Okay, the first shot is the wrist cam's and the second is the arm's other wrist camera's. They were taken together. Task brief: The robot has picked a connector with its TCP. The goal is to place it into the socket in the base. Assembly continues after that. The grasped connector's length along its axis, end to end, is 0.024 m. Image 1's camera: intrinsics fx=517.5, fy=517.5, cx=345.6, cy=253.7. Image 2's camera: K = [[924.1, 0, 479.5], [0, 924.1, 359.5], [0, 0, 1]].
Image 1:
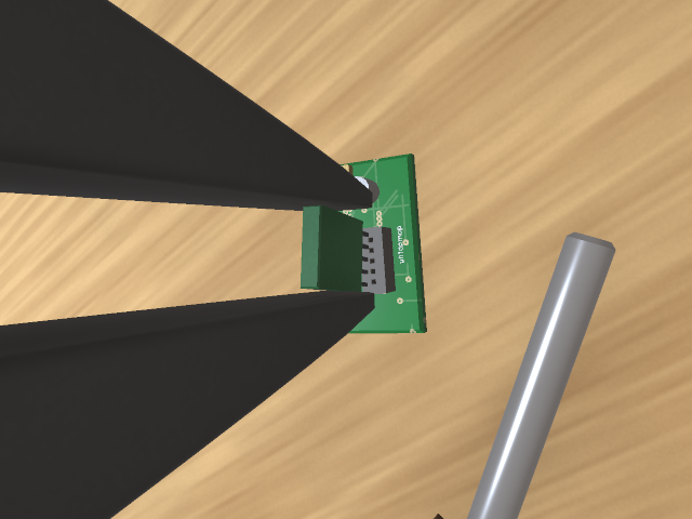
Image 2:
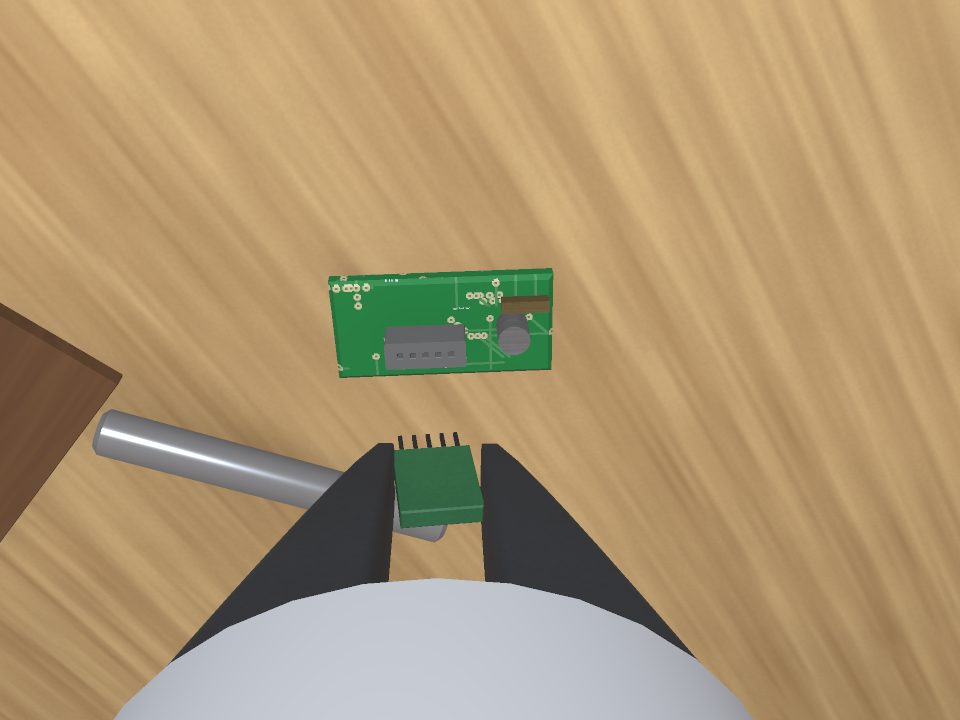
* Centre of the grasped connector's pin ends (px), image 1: (366, 259)
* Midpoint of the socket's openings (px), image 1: (372, 260)
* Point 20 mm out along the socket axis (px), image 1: (336, 263)
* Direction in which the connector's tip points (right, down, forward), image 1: [0.43, 0.10, 0.90]
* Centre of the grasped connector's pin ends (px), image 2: (427, 435)
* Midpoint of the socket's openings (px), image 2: (425, 355)
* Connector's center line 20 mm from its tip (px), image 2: (440, 504)
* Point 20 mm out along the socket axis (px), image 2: (423, 412)
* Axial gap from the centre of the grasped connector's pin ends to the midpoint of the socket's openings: 19 mm
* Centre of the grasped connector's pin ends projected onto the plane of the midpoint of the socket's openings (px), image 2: (428, 381)
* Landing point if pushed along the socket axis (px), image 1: (396, 257)

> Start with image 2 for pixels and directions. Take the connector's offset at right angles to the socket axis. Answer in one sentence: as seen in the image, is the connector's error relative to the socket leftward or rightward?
Its error is rightward.

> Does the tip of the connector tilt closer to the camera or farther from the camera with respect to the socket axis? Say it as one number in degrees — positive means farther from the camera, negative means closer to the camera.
1

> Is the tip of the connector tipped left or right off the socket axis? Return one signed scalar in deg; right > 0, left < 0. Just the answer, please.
-7

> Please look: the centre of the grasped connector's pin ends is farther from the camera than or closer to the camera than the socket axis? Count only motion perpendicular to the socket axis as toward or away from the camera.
Farther

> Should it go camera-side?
Yes.
